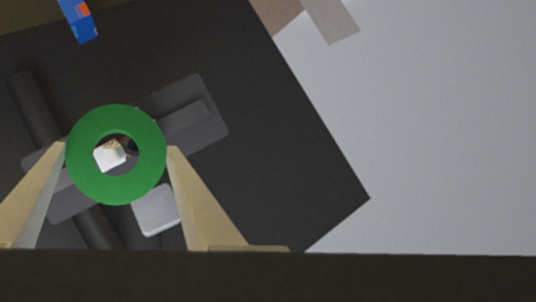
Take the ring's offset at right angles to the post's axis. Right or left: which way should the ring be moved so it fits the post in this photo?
right
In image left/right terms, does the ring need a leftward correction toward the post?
No
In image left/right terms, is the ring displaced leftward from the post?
Yes
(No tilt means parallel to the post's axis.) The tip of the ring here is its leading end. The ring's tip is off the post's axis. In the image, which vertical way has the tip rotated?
Down
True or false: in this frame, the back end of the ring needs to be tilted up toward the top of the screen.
False
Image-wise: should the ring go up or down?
Up
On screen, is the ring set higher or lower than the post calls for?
lower
